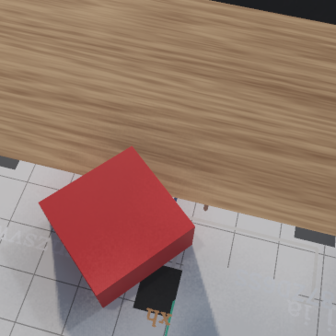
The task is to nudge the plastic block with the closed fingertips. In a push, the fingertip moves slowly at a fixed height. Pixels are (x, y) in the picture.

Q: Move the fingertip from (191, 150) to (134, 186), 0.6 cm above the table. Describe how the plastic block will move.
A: It slides, and turns counterclockwise by about 15° (seen from above).
